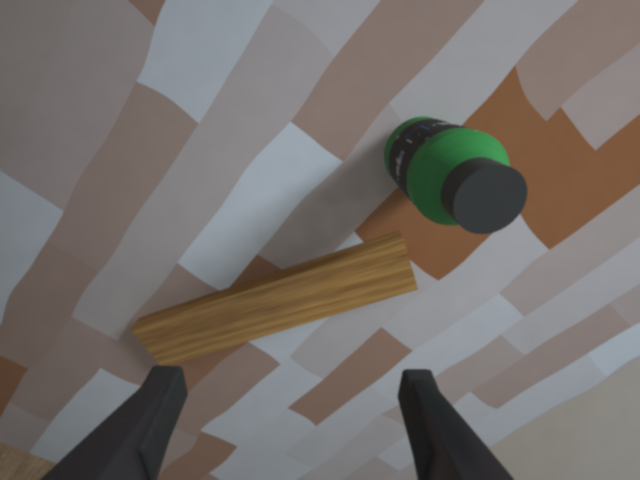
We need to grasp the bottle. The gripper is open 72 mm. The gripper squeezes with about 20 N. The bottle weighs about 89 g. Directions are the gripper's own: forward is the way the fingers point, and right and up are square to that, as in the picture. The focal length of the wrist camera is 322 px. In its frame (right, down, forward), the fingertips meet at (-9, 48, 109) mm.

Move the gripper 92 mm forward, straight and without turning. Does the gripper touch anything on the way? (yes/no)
no

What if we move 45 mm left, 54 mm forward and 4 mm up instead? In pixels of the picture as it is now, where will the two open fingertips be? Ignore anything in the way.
(130, 279) and (281, 282)

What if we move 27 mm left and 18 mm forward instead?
(131, 339) and (318, 342)

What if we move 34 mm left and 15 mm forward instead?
(108, 347) and (302, 350)
